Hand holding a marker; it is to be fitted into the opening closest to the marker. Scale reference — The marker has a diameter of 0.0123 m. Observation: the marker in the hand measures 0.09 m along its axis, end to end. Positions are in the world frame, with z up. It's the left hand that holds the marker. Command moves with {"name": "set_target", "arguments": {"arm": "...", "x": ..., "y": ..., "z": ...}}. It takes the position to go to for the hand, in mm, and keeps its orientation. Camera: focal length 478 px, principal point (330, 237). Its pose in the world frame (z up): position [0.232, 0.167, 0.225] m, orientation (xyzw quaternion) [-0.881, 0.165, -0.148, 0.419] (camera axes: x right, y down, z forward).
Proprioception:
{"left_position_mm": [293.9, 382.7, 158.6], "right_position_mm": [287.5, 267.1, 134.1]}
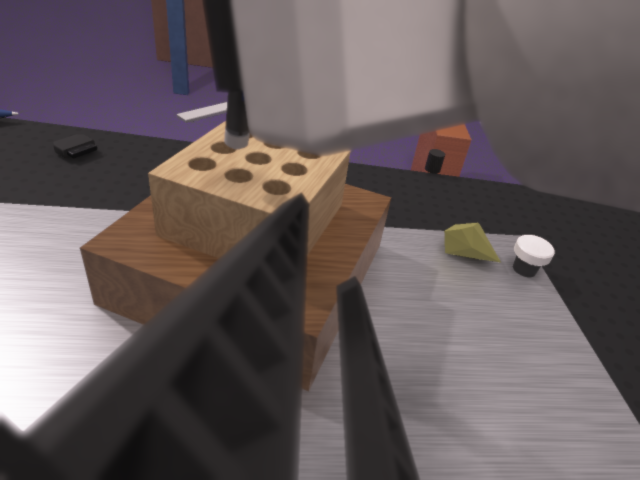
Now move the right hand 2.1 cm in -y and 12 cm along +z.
{"name": "set_target", "arguments": {"arm": "right", "x": 287.5, "y": 246.1, "z": 254.1}}
